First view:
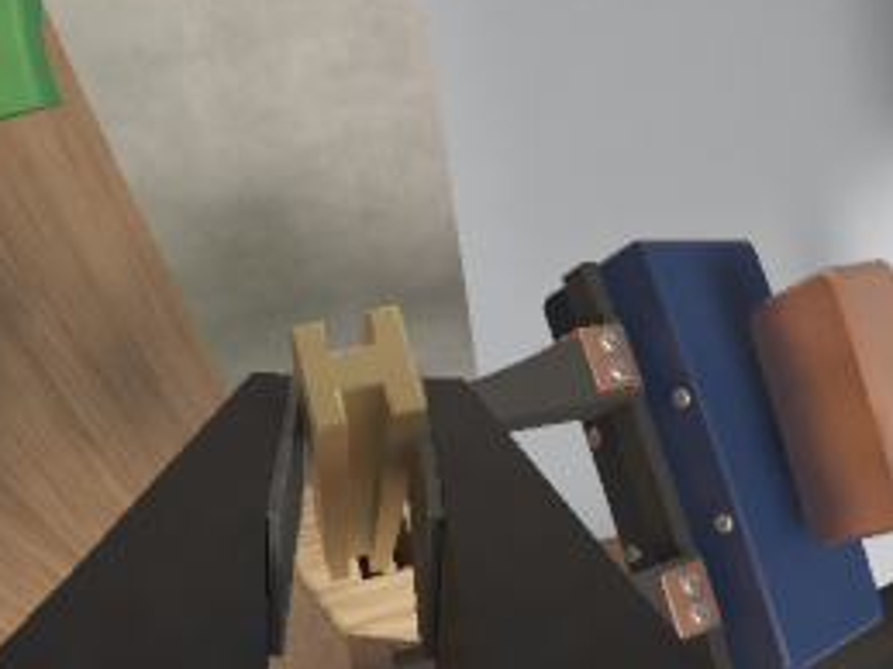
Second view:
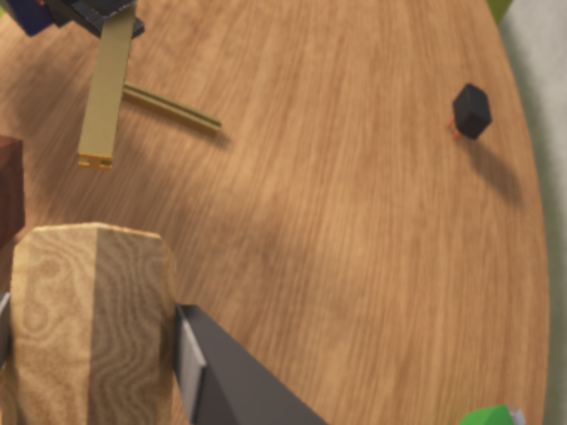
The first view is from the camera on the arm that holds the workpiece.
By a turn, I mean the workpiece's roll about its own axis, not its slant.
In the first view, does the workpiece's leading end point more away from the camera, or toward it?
Away
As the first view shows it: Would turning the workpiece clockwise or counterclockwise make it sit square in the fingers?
Clockwise
